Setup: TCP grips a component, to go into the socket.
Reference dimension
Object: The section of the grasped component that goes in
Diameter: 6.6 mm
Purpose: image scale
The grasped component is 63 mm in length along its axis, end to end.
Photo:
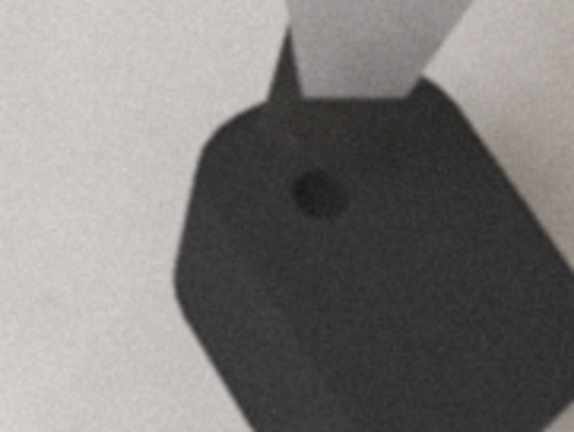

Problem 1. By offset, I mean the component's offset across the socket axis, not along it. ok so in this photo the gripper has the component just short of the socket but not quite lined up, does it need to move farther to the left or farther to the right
farther to the right
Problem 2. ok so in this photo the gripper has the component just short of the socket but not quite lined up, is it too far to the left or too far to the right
too far to the left
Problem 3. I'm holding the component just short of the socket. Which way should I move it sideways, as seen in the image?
Right.
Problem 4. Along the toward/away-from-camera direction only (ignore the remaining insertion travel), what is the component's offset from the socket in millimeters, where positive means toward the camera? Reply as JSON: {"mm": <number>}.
{"mm": 1.6}
